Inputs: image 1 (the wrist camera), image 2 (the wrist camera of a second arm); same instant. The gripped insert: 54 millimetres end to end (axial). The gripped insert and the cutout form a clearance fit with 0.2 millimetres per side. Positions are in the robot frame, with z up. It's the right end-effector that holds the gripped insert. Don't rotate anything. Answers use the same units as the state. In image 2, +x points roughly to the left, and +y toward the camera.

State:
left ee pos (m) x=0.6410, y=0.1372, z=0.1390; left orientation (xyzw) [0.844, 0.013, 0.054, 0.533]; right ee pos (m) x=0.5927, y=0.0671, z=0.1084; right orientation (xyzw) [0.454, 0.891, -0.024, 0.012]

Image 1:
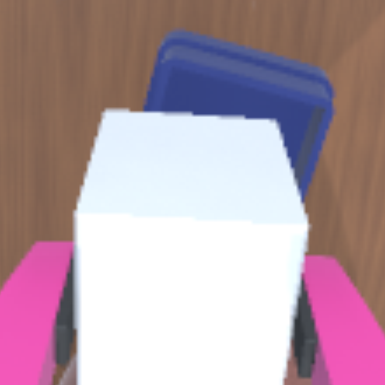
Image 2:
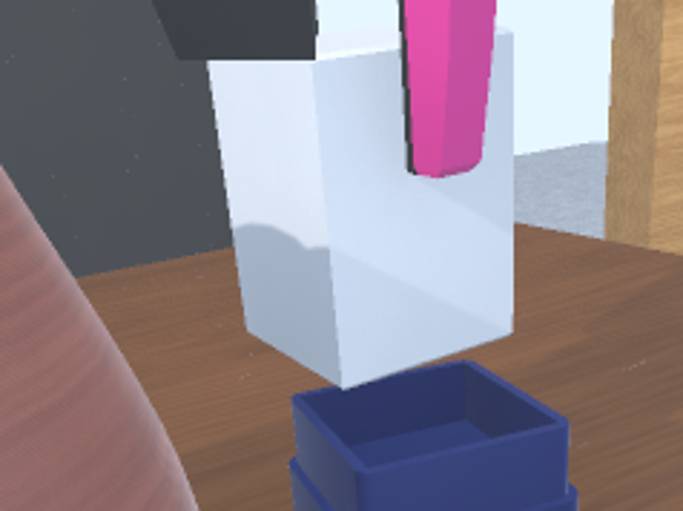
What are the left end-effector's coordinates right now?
x=0.6410, y=0.1372, z=0.1390

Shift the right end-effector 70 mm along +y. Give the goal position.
x=0.5927, y=0.1371, z=0.1084
